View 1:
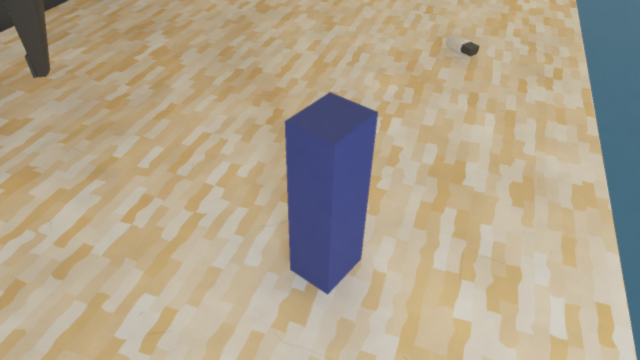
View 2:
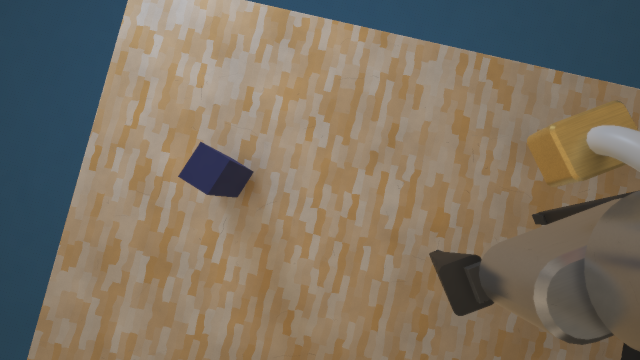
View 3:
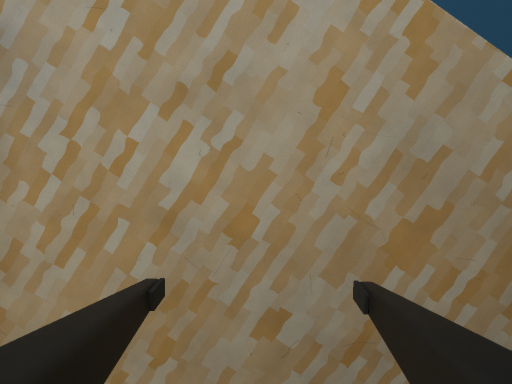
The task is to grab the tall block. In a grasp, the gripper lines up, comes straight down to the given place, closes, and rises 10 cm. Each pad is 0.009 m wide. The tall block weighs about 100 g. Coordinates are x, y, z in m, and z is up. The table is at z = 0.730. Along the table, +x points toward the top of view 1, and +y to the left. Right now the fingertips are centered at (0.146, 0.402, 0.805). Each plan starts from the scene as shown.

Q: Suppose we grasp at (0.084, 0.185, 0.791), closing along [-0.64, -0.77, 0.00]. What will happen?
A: A finger hits the tall block on the way in.

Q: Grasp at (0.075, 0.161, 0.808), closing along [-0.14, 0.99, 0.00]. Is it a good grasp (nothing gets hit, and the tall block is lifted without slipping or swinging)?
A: No.

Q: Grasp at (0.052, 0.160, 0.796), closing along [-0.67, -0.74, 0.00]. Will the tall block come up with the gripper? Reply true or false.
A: true
